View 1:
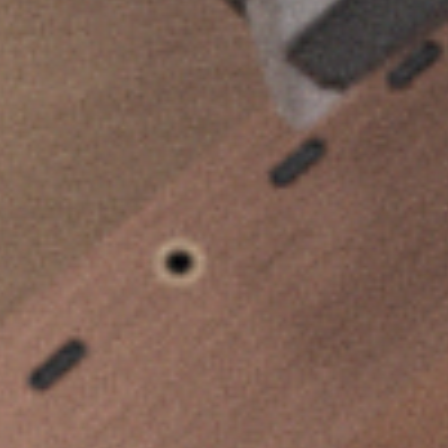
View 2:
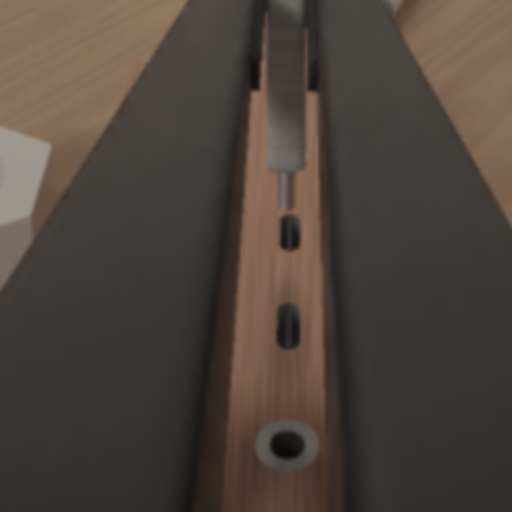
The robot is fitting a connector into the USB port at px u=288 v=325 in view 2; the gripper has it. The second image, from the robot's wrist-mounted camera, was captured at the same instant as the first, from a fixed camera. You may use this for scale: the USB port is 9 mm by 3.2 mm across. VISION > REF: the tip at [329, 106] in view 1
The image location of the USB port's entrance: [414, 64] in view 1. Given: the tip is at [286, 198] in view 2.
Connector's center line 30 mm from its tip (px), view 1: [305, 12]
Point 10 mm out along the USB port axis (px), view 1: [416, 26]
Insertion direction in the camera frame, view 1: [0.01, 0.46, 0.89]
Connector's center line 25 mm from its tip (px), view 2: [286, 35]
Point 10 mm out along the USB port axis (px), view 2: [288, 264]
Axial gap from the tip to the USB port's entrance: 9 mm
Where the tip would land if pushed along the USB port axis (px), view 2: [286, 252]
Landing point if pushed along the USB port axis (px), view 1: [328, 141]

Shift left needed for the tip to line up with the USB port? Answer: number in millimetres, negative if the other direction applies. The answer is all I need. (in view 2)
0

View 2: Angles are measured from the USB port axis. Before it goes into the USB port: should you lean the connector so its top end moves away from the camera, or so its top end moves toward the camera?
toward

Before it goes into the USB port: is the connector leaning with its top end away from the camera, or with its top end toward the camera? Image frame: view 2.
away

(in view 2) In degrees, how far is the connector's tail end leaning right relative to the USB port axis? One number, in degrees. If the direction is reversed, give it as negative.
0

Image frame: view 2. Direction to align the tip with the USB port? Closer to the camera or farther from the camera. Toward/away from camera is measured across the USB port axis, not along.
Closer

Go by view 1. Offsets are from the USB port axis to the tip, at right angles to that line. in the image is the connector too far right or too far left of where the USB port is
too far left
